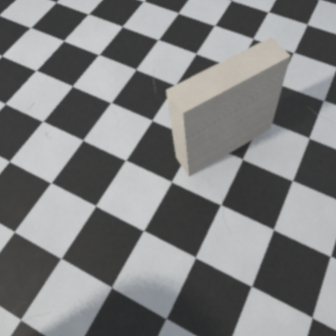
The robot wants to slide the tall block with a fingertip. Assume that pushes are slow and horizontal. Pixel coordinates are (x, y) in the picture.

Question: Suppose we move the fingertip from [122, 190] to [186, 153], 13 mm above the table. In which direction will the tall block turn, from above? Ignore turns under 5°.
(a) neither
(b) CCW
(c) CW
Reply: a
